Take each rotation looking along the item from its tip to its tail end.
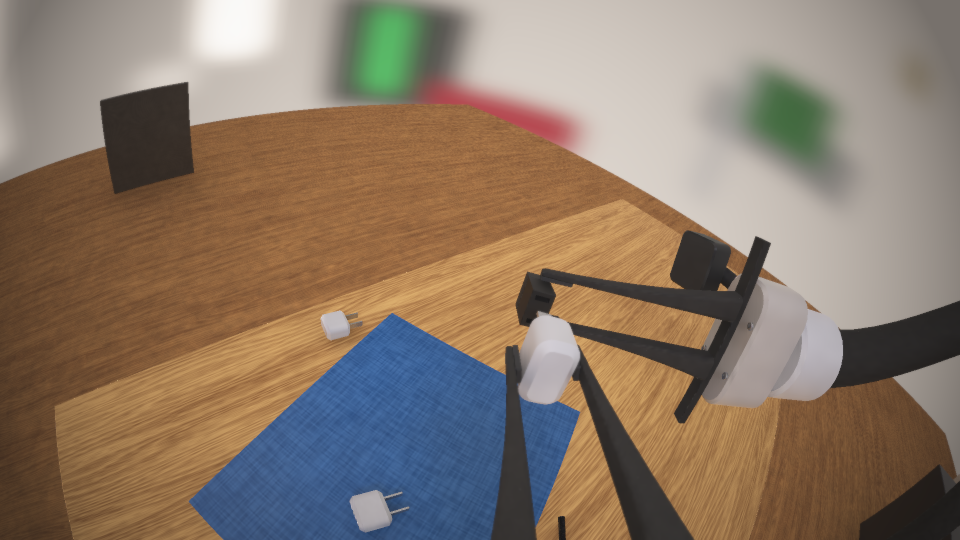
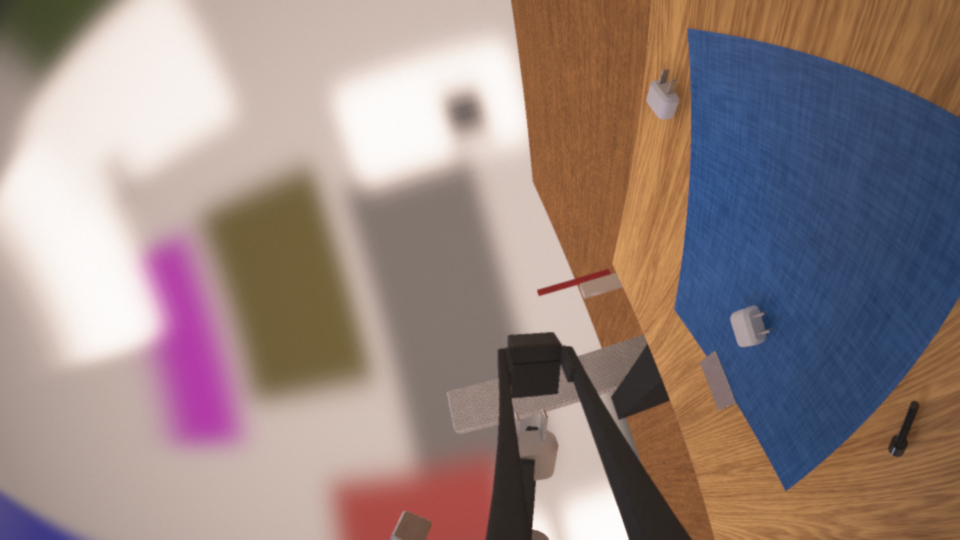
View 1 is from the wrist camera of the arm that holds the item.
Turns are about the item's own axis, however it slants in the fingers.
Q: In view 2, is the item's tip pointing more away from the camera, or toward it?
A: toward
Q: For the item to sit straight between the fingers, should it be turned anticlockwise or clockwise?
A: clockwise
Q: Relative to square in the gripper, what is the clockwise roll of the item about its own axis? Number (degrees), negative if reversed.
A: -17
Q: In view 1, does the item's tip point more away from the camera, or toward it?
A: away
